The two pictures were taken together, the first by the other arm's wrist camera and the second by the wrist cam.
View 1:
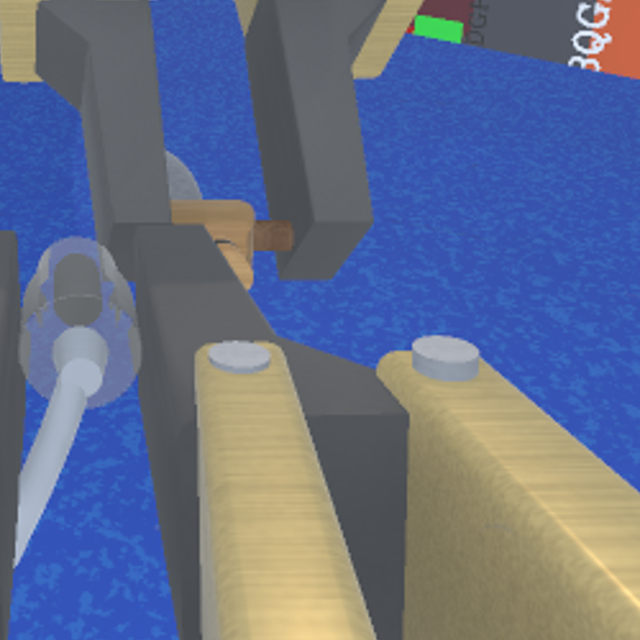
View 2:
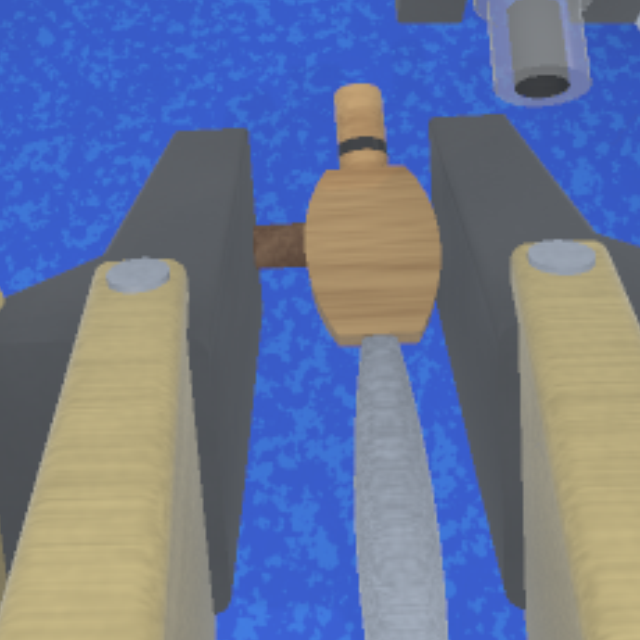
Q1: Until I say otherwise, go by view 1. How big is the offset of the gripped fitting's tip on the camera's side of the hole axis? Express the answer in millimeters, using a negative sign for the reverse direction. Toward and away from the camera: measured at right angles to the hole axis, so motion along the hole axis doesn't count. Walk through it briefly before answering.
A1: View 1: tip at (233, 278), hole at (76, 274)
View 2: tip at (357, 93), hole at (542, 86)
Let g be the gap along the axis, d the offset away from view 1's camera, and s the offset to the right in view 1
s ≈ 20.2 mm
In view 1 it looks -1.1 mm out along the axis: 0.36 g - 0.91 d + 0.2 s = -1.1
In view 2 it looks -1.2 mm out along the axis: 0.9 g + 0.39 d - 0.18 s = -1.2
Solving: g = 0.2 mm, d = 5.7 mm
=> -5.7

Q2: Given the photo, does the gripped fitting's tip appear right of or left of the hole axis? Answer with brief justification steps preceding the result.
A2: Tip at (233, 278), hole at (76, 274)
Gap along the axis ≈ 0.3 mm
Pushed straight in, it lands at (234, 279)
Its miss has a component of 151.5 px right
Scale that way ≈ 7.5 px/mm
Offset = 151.5 / 7.5 = 20.2 mm
=> right

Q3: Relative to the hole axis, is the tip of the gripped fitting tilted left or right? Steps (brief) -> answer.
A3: Tip at (233, 278)
30 mm back along its center line: (190, 212)
If it were straight, that would be at (202, 211)
The difference has a component of 11.6 px left
At about 6.18 px/mm, that's 11.6 / 6.18 = 1.9 mm
Its back end leans asin(1.9 / 30) = 4° that way, so its tip points right
=> right
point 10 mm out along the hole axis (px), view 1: (75, 249)
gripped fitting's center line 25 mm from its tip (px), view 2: (376, 309)
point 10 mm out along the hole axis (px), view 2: (551, 169)
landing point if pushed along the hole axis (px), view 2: (357, 90)

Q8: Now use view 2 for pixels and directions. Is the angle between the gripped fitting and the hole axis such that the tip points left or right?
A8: left

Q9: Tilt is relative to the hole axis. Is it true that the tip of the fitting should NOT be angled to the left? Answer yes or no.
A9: yes
